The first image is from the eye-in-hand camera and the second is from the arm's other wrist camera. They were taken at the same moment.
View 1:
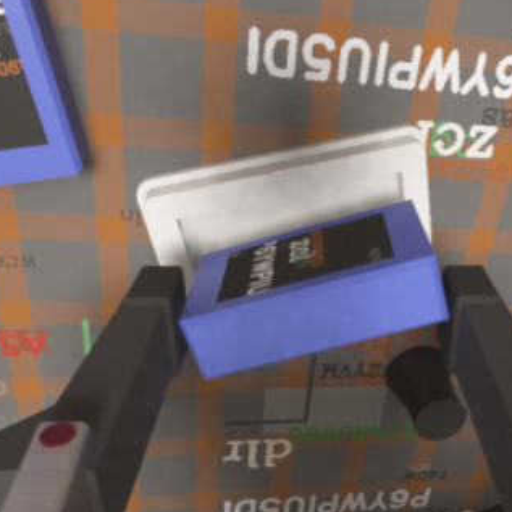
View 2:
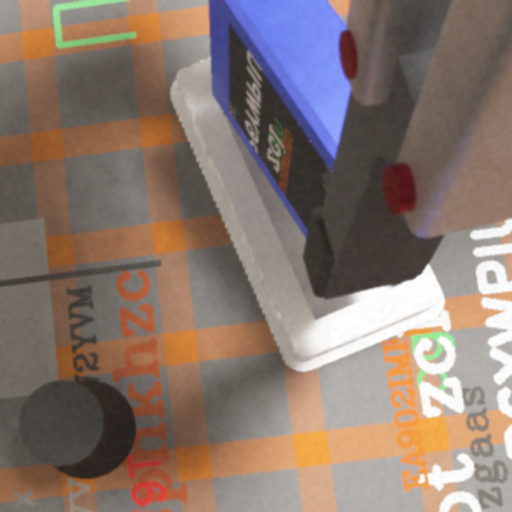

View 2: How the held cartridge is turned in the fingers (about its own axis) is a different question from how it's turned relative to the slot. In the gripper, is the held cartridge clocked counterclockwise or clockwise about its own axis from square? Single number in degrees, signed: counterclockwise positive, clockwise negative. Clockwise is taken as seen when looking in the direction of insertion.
16
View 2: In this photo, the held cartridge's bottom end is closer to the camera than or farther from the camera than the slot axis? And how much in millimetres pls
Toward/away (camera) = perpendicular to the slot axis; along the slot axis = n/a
closer, 2.9 mm
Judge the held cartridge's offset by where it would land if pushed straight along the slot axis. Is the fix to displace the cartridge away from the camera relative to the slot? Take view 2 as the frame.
Yes
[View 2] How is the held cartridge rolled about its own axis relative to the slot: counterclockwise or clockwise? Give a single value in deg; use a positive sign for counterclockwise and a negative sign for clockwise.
7
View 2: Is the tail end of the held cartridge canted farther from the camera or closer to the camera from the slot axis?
farther
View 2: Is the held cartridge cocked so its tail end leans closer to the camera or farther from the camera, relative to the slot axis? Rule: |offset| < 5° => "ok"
farther
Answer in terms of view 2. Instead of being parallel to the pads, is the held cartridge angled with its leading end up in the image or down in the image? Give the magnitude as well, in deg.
0°
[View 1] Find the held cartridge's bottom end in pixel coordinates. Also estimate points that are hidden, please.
(314, 252)
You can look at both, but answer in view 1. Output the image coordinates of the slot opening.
(298, 231)
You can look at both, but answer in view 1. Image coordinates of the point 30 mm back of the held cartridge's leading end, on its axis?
(314, 309)
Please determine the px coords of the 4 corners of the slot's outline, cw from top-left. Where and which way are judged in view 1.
(176, 219), (402, 171), (408, 241), (197, 288)
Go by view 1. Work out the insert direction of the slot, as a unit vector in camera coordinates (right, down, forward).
[-0.20, -0.53, 0.83]
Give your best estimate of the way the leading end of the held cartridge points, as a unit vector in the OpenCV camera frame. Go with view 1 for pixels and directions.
[-0.04, -0.48, 0.88]
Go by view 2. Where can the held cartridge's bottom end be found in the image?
(305, 177)
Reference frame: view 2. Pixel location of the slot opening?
(305, 182)
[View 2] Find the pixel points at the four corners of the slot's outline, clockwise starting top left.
(211, 85), (295, 50), (403, 283), (315, 320)
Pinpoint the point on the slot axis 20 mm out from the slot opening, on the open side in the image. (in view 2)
(312, 145)
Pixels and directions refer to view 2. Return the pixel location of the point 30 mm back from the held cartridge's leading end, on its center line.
(321, 85)
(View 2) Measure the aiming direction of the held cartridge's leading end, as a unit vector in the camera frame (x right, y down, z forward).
[0.03, 0.30, 0.95]
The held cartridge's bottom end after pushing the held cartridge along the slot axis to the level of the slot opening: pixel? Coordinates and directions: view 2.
(302, 194)
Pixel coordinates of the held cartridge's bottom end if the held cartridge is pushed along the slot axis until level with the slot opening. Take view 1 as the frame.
(307, 234)
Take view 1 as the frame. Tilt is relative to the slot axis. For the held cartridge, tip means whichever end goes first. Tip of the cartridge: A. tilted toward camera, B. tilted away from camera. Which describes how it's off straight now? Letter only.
B
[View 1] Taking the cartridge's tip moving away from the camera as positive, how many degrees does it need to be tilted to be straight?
-6°
